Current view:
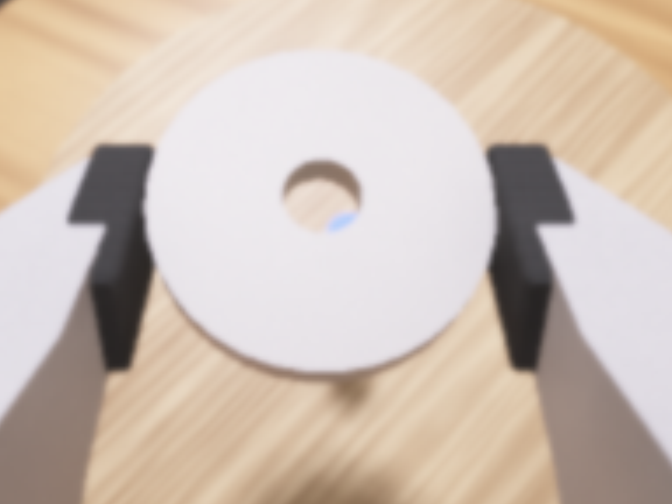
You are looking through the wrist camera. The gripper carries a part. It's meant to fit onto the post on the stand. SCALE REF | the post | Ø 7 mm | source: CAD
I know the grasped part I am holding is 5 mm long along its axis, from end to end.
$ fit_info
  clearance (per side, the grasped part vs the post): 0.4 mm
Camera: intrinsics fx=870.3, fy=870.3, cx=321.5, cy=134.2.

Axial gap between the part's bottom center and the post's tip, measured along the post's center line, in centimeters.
3.57 cm
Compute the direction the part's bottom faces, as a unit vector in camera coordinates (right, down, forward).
[-0.05, 0.48, 0.88]
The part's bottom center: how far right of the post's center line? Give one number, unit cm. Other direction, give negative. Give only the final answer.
-0.39
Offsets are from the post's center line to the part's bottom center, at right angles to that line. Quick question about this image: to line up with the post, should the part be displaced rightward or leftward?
It should be displaced rightward.
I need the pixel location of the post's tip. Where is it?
x=350, y=235
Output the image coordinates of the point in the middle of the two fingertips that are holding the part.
x=321, y=187
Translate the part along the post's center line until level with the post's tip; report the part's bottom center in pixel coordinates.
x=314, y=308
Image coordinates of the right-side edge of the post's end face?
x=374, y=238
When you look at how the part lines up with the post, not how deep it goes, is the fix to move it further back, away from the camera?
Yes
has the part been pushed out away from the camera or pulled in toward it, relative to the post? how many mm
pulled in toward the camera, 11.1 mm
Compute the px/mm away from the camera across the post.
6.6
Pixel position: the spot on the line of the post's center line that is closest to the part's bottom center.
x=368, y=122
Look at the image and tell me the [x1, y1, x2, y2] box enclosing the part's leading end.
[152, 76, 484, 382]
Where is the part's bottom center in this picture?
x=319, y=215
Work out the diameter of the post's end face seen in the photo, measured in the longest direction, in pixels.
49 px
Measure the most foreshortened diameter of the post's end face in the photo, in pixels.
46 px
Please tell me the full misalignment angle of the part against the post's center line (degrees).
3°
